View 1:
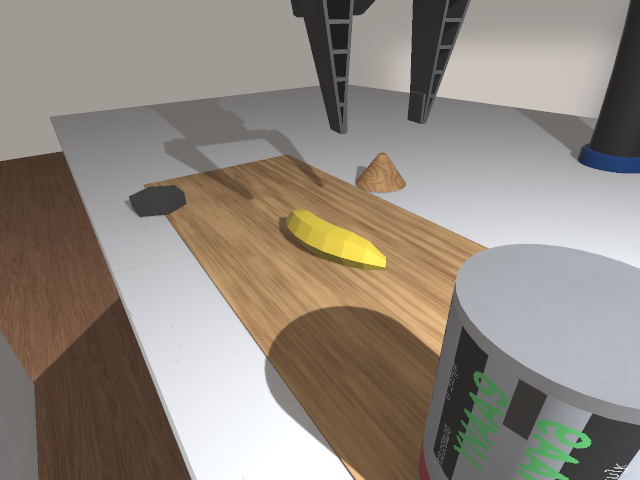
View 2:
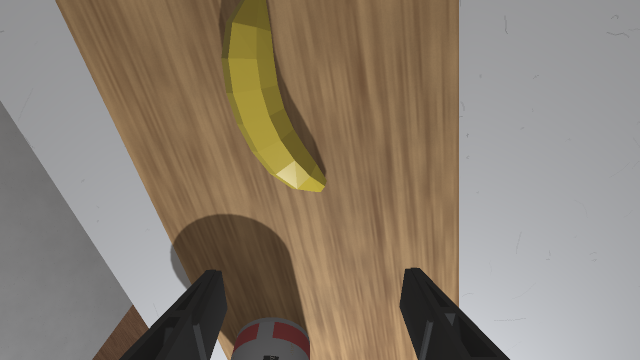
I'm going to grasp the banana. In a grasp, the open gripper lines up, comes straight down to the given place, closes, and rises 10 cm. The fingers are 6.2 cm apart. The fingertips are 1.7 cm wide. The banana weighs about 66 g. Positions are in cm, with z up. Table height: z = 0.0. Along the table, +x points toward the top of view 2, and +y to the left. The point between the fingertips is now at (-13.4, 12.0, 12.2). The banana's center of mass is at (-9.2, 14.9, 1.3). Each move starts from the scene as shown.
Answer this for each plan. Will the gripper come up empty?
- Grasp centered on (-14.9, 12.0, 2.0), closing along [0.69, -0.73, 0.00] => Yes
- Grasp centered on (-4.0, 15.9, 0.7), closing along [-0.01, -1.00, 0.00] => No
